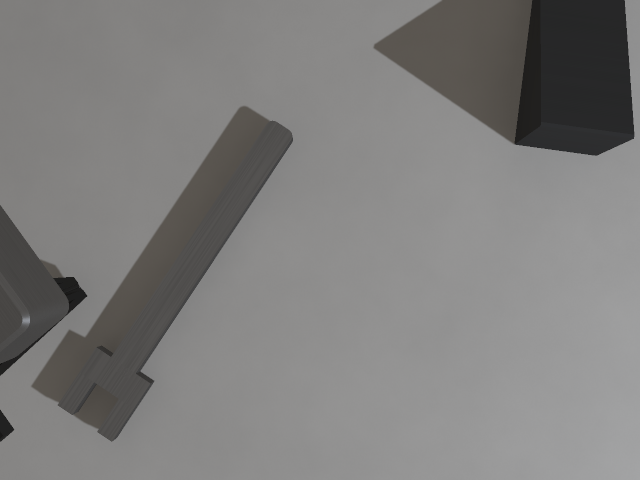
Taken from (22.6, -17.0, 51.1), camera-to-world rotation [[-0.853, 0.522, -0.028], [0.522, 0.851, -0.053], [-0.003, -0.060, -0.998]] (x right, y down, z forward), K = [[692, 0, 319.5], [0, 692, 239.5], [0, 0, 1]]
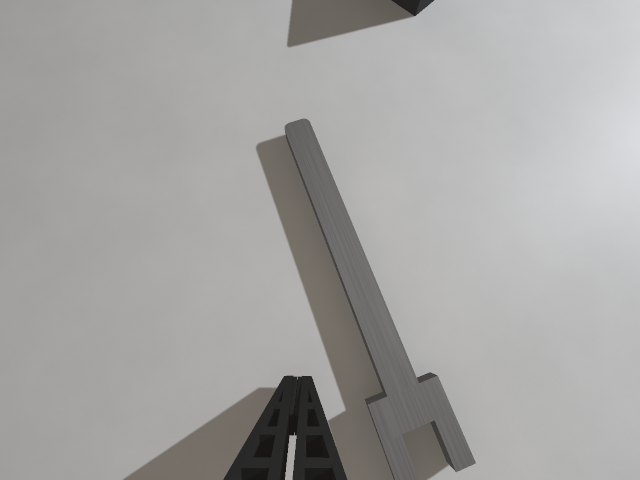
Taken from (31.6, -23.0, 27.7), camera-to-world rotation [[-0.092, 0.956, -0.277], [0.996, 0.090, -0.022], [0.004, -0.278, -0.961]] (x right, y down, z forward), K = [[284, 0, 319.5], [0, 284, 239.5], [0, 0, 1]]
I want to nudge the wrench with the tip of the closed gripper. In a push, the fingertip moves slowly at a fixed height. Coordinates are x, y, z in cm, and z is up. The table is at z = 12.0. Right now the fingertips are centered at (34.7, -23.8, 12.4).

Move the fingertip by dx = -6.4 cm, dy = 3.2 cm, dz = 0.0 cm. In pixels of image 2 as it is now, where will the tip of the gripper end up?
(369, 263)

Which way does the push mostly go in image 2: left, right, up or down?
up

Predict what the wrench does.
It slides along with almost no turn.

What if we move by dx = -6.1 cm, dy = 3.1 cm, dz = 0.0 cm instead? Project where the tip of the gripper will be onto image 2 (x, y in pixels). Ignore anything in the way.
(366, 268)

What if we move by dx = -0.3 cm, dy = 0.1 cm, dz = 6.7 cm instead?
(286, 429)

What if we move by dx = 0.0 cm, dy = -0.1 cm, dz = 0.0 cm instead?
(296, 385)
